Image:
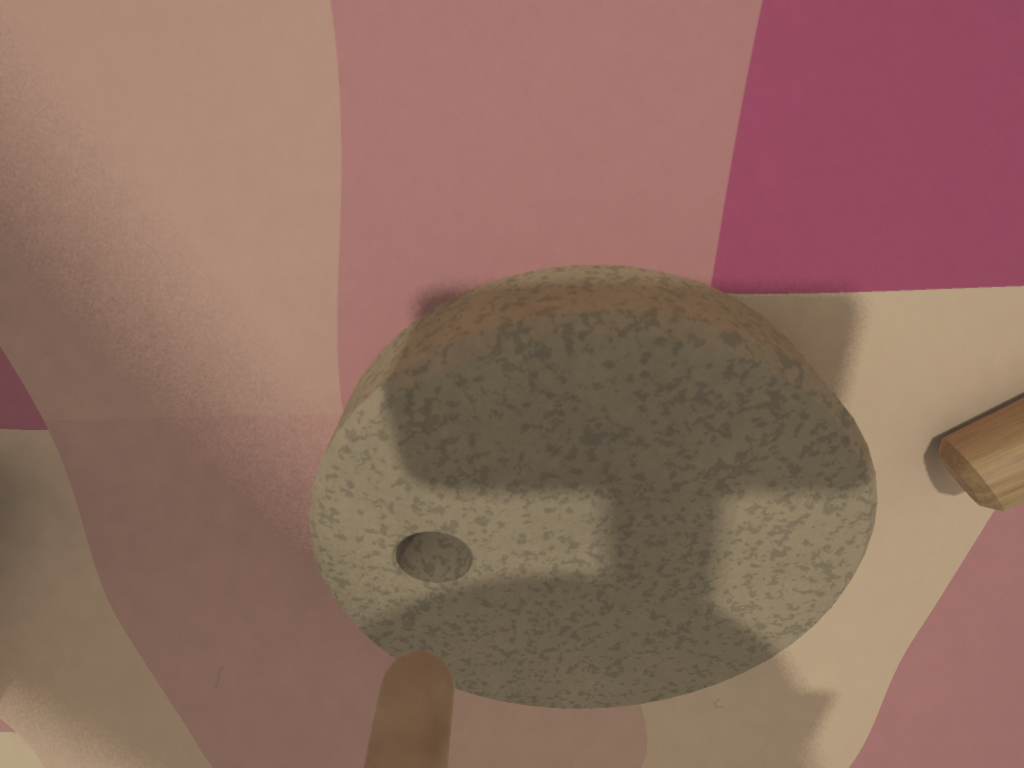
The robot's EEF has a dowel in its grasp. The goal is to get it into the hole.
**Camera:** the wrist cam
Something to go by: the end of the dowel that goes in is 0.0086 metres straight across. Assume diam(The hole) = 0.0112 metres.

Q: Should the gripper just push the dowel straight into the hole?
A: Yes. It's lined up and straight, so slide it straight in.
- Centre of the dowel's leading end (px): (422, 657)
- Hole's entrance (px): (433, 561)
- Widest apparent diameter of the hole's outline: 77 px
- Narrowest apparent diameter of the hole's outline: 51 px
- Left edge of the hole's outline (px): (395, 556)
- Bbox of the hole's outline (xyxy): [395, 534, 472, 585]
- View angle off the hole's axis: 51 deg
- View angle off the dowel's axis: 59 deg
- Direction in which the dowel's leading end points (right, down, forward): [0.01, -0.54, 0.84]
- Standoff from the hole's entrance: 15.1 mm
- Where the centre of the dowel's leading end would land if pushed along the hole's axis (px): (437, 557)
